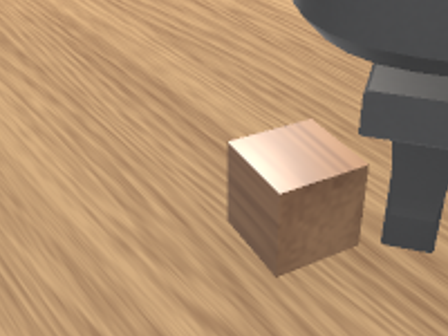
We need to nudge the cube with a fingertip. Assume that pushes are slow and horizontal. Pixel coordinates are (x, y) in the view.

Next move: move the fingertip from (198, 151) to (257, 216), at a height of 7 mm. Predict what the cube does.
It slides, and turns counterclockwise by about 45° (seen from above).
